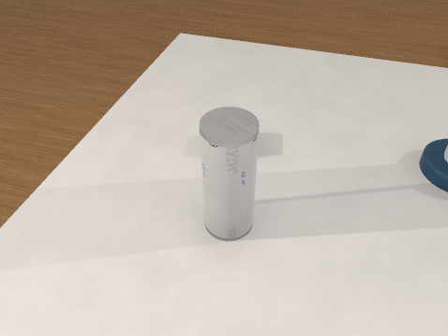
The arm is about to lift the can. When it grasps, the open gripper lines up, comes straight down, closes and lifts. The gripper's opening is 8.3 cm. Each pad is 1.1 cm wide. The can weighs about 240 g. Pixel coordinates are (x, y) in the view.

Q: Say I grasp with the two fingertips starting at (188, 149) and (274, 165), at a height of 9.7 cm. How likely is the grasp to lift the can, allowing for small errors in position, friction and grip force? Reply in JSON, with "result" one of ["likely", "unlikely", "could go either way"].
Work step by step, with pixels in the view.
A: Way in: clear.
The fingers overlap it by 3.7 cm from their tips.
Width at the pads: 5.2 cm
Once gripped, the pads press on it head-on.
Weight: about 240 g
Center of mass: (228, 177), 0.2 cm horizontally from the middle of where it's gripped
The pads can hold that.
Answer: {"result": "likely"}
